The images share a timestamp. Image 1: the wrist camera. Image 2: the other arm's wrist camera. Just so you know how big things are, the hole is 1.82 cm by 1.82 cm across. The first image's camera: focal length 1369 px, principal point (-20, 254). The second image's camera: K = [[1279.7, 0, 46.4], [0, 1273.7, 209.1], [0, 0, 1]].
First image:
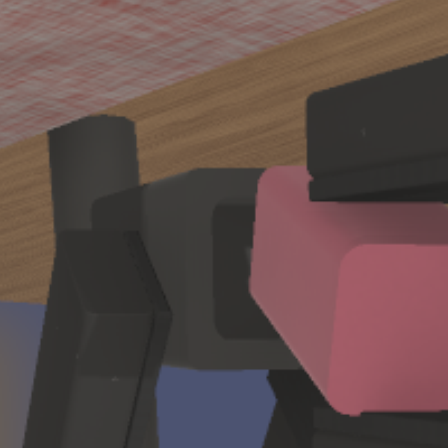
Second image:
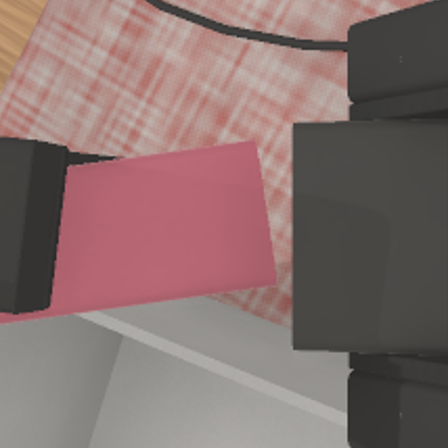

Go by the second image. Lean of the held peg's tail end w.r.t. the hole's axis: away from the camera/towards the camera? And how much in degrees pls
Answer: 19° towards
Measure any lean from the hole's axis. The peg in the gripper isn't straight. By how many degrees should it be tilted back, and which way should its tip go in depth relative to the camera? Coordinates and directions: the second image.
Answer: 19°, tip toward the camera
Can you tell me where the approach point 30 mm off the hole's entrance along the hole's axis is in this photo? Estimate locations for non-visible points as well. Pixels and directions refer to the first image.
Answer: (398, 259)
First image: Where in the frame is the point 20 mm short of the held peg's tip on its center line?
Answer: (376, 287)
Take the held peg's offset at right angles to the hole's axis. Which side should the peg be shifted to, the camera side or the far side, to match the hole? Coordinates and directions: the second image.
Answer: The camera side, 3.6 mm.
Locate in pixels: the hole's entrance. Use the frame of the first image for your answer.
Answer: (282, 268)
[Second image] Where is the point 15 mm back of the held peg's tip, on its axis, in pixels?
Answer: (134, 232)
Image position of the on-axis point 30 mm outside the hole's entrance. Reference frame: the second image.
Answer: (67, 235)
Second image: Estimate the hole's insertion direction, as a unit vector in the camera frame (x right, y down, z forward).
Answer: [0.94, 0.00, -0.35]
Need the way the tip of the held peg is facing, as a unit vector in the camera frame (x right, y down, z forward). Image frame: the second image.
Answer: [0.99, -0.14, -0.03]
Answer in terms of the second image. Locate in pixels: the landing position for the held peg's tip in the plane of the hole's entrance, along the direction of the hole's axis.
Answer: (314, 214)
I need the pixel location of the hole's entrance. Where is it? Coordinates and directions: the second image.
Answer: (310, 236)
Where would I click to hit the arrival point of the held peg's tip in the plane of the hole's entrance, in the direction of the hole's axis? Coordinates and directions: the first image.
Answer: (301, 239)
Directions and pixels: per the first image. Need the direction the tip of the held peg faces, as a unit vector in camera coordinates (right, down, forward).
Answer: [-0.03, -0.28, 0.96]
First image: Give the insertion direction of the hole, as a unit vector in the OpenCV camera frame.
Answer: [-0.18, 0.04, 0.98]
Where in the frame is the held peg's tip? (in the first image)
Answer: (325, 236)
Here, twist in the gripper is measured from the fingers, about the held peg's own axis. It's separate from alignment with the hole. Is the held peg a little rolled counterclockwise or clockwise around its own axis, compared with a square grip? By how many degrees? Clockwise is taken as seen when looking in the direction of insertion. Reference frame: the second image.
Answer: 1° clockwise
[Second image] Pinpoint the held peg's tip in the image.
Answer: (257, 214)
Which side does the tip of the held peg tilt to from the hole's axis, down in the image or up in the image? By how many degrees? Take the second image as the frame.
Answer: 8° up
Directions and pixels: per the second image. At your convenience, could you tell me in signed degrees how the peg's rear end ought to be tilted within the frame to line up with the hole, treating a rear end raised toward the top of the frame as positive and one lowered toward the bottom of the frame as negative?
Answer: +8°
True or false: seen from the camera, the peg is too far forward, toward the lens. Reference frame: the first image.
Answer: False
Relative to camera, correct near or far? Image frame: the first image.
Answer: Near
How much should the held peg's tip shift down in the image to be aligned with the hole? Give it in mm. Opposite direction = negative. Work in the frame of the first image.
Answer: 3.3
